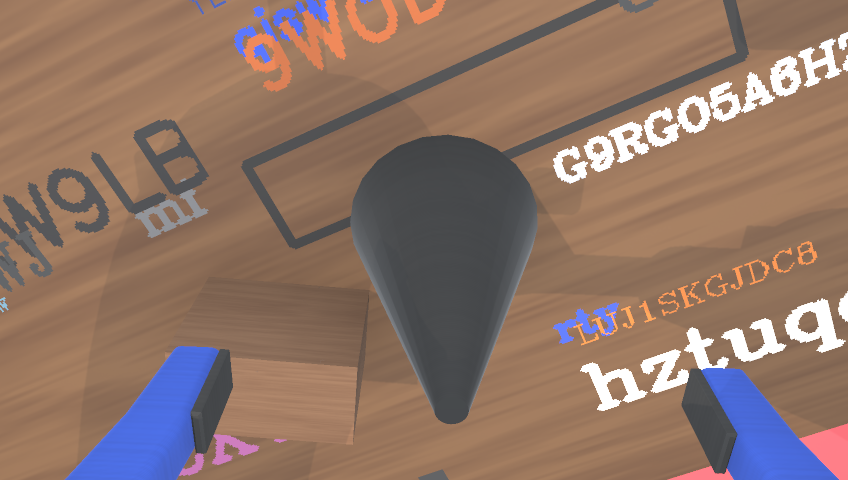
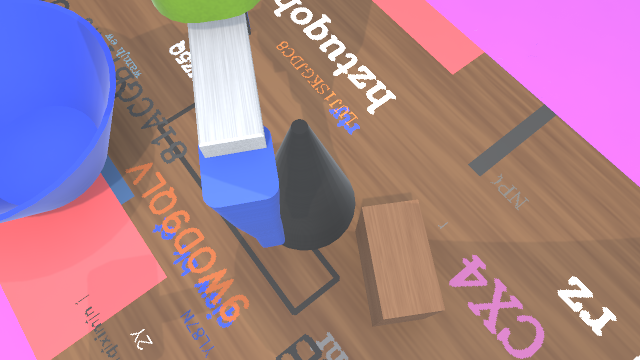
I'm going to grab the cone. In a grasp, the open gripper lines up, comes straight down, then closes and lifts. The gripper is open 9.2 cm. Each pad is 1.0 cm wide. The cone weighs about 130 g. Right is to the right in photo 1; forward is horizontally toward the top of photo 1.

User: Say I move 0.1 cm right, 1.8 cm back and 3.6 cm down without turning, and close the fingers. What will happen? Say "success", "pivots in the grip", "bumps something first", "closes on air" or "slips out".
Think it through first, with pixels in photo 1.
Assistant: Open fingertips: (279, 339) and (631, 353)
Their height above the table: 7.8 cm
Way in: clear.
The fingers overlap it by 2.4 cm from their tips.
Width at the pads: 2.1 cm
Once gripped, the pads press on it about 15° from head-on.
Weight: about 130 g
Center of mass: (445, 262), 0.2 cm horizontally from the middle of where it's gripped
The pads can hold that.
Answer: success

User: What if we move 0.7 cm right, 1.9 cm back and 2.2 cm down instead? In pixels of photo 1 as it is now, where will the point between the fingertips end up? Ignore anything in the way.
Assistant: (483, 384)

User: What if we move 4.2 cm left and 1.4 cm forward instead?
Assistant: (244, 316)
